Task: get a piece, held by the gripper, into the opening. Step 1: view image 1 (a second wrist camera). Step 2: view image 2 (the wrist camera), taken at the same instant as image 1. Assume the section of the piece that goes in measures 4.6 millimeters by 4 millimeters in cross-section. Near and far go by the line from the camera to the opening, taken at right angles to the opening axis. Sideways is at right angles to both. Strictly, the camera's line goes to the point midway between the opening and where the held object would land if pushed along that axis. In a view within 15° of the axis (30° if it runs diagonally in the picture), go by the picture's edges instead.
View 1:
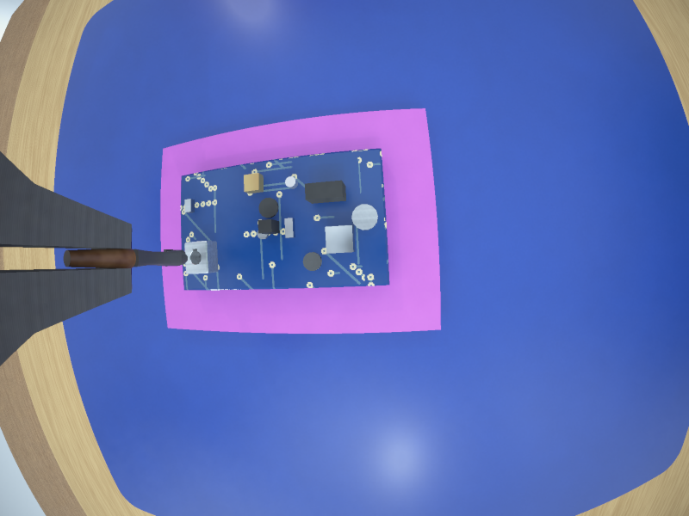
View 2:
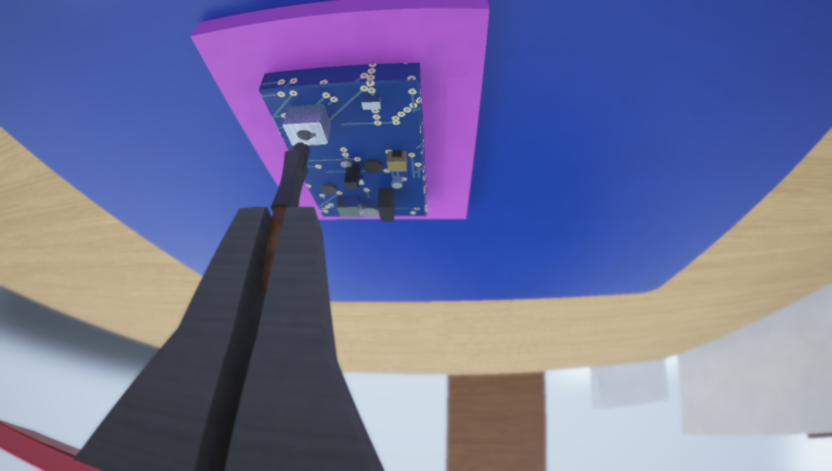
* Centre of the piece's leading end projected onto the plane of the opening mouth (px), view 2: [303, 132]
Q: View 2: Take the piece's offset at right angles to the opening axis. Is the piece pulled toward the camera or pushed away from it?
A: pulled
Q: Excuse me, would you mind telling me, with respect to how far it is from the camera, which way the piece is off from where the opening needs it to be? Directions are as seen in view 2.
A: Too near the camera
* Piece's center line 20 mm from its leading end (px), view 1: [135, 258]
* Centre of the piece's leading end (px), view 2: [300, 145]
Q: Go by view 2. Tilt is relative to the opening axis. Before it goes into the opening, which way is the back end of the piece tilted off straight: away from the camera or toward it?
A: The back end is tilted 8° toward the camera.
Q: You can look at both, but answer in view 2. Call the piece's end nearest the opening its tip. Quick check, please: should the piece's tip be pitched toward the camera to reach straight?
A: Yes
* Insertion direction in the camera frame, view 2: [0.02, -0.91, 0.42]
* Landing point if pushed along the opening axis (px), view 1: [192, 258]
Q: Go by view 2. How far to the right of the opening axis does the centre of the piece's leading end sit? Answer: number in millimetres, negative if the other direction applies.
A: -1
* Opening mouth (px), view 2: [305, 135]
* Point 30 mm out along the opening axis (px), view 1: [129, 260]
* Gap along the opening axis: 4 mm
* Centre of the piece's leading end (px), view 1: [185, 258]
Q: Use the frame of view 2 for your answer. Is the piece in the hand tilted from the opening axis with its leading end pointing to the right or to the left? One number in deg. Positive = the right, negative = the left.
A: +1
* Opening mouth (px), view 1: [195, 257]
